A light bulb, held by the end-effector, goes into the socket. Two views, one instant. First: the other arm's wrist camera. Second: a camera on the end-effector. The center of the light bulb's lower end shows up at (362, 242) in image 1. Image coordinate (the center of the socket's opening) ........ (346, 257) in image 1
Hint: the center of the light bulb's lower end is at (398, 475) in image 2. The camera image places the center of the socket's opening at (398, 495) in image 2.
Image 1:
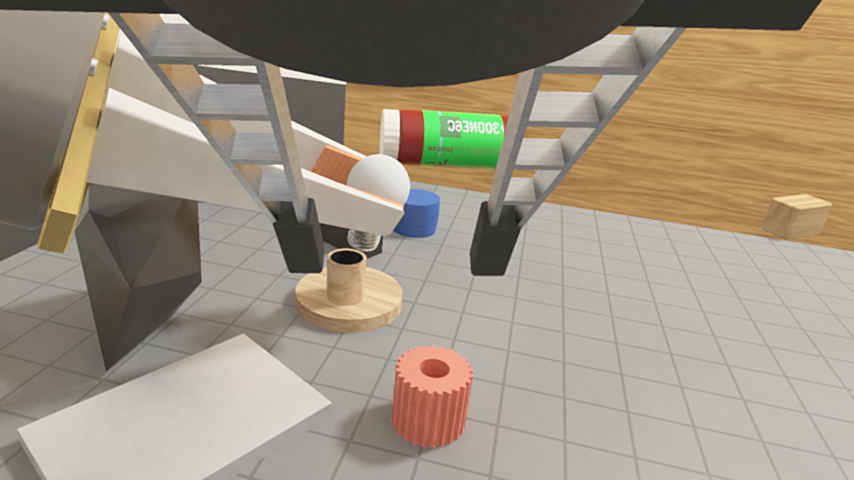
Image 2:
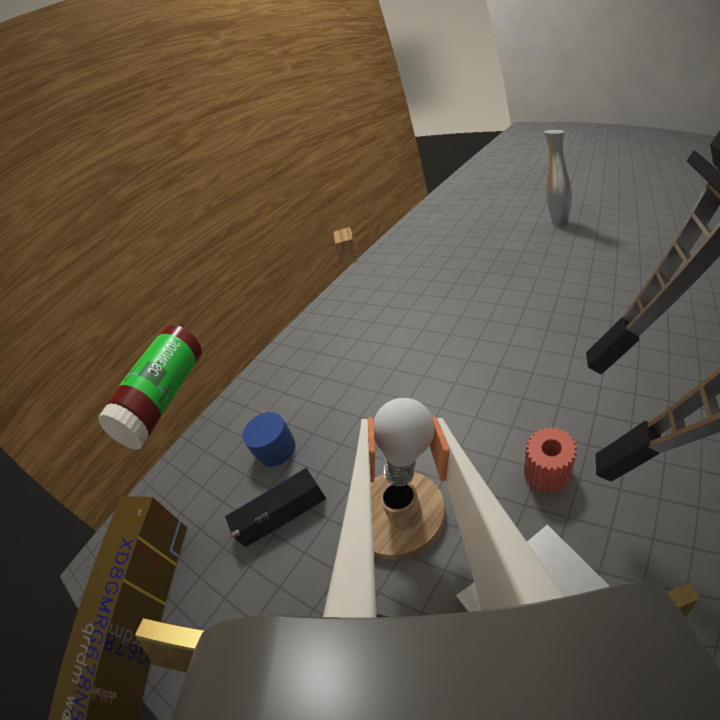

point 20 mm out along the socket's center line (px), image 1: (348, 216)
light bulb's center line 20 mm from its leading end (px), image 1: (372, 205)
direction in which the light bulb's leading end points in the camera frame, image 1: [-0.27, 0.77, 0.58]
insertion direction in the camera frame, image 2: [0.26, 0.74, 0.62]
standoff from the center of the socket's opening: 8.2 mm
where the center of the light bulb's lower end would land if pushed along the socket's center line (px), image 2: (402, 484)
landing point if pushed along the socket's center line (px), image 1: (361, 258)

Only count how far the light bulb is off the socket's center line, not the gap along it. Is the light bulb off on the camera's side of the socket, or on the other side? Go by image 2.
the other side

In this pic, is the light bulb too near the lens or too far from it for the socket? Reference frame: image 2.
Too far

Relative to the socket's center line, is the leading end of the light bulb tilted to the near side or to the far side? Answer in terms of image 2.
near side

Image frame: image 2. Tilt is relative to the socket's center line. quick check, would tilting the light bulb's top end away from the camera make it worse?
yes
